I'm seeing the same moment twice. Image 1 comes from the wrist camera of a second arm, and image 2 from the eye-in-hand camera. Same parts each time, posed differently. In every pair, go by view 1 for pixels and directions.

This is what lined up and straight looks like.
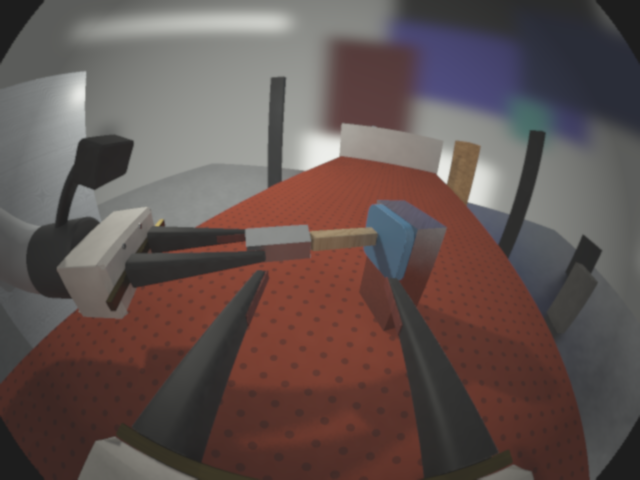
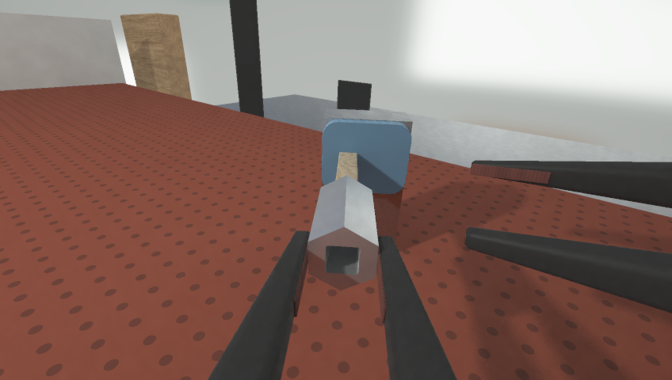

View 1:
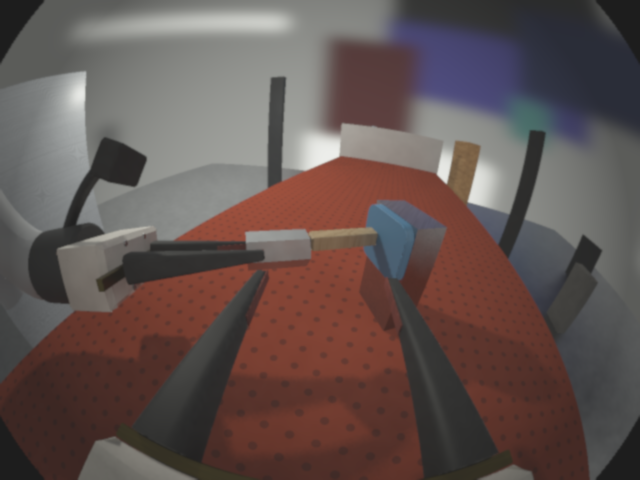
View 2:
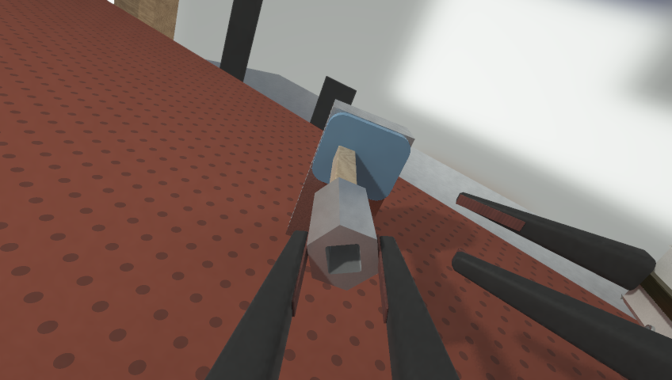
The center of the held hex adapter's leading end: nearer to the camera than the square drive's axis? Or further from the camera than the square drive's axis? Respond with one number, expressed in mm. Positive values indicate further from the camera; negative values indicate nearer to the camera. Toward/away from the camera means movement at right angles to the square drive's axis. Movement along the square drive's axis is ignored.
1.1
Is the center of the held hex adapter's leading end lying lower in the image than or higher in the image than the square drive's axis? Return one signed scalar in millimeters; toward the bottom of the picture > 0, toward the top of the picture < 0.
5.0

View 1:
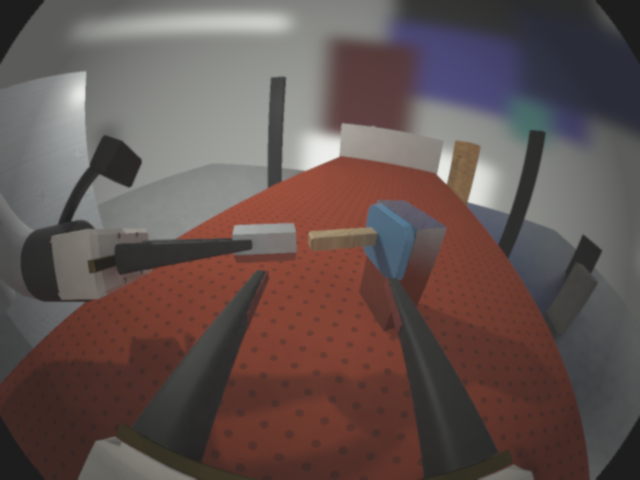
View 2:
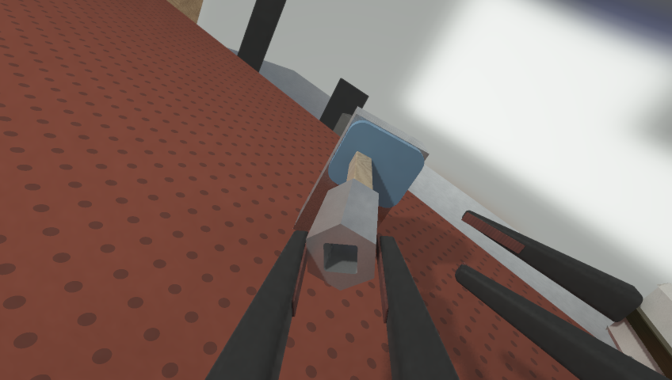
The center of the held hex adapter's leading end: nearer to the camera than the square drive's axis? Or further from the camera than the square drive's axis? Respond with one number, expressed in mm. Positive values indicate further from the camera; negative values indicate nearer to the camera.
2.4
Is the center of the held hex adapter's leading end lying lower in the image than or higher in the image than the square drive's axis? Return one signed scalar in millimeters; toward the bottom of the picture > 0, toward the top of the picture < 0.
-0.6

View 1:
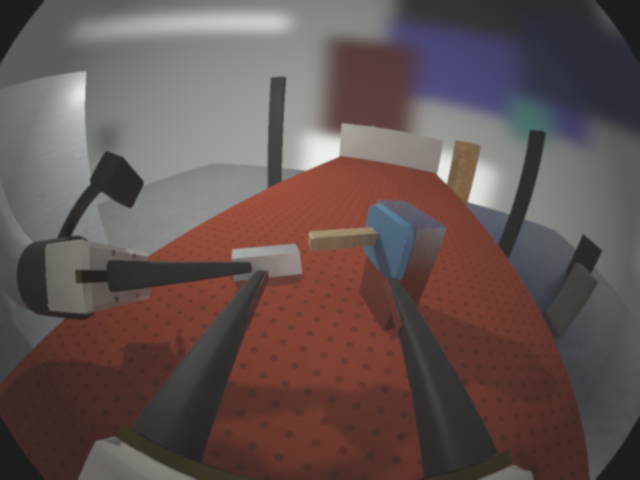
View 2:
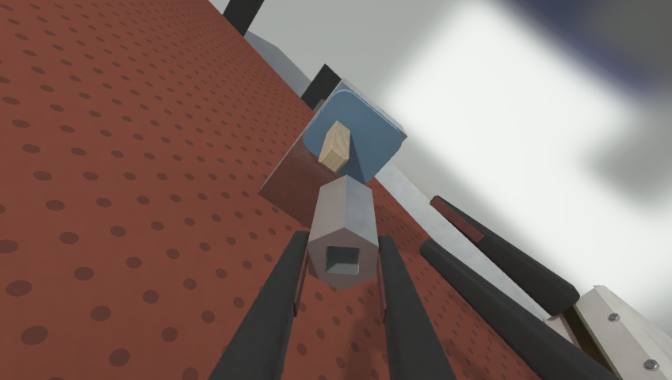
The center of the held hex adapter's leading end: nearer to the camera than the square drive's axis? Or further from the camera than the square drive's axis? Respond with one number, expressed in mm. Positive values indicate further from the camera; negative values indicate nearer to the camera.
-8.8
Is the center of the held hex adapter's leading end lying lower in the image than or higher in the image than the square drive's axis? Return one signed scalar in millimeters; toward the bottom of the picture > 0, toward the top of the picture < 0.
16.7

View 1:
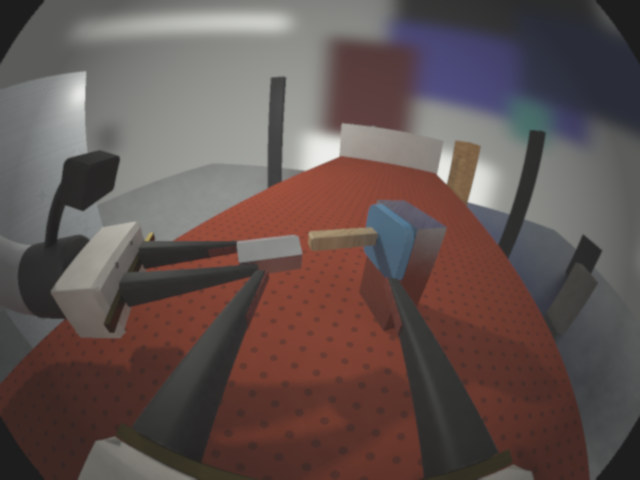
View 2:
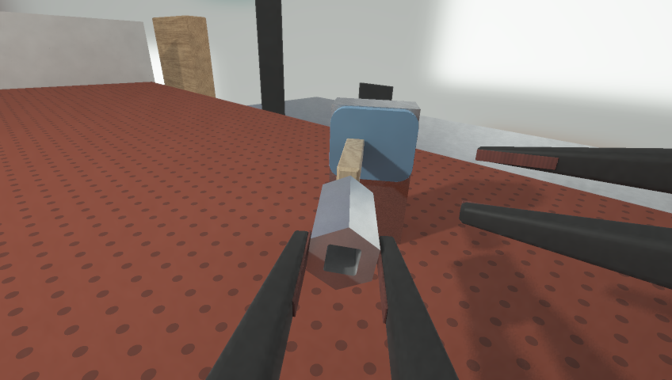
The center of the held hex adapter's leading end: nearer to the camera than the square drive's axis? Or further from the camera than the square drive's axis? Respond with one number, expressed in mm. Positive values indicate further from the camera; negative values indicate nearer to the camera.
4.3
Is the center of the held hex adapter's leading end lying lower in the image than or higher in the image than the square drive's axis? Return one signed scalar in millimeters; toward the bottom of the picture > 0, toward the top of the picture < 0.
7.4
